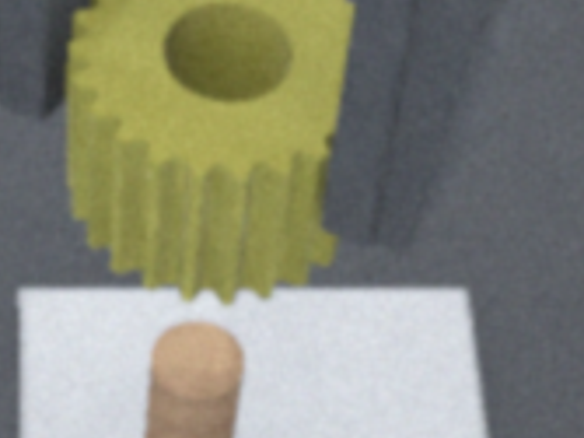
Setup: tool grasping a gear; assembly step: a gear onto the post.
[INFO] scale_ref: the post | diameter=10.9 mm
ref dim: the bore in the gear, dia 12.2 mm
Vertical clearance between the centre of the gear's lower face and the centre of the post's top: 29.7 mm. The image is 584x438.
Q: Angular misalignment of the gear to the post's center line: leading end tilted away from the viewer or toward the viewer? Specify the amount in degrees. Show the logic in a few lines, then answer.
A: Leading end at x=214, y=185
10 mm back along its center line: x=221, y=120
If it were straight, that would be at x=222, y=119
The difference has a component of 1.7 px toward the viewer
At about 7.92 px/mm, that's 1.7 / 7.92 = 0.2 mm
Its back end leans asin(0.2 / 10) = 1° that way, so its leading end points away from the viewer
Answer: away, 1°
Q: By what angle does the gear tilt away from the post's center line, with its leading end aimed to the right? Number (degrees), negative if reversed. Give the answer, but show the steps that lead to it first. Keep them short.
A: Leading end at x=214, y=185
10 mm back along its center line: x=221, y=120
If it were straight, that would be at x=222, y=119
The difference has a component of 0.9 px to the left
At about 10.33 px/mm, that's 0.9 / 10.33 = 0.1 mm
Its back end leans asin(0.1 / 10) = 1° that way, so its leading end points to the right
Answer: 1
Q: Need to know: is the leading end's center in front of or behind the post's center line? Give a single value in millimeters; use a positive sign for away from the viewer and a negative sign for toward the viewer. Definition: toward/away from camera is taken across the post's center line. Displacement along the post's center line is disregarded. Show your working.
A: Leading end at x=214, y=185, post at x=198, y=351
Gap along the axis ≈ 29.7 mm
Pushed straight on, it lands at x=195, y=355
Its miss has a component of 4.8 px toward the viewer
Scale that way ≈ 7.28 px/mm
Offset = 4.8 / 7.28 = 0.7 mm
Answer: -0.7
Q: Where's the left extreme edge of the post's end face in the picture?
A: x=164, y=347
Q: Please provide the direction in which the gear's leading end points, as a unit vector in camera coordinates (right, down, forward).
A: [-0.05, 0.48, 0.88]
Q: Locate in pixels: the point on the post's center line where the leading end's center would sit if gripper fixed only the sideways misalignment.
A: x=218, y=181
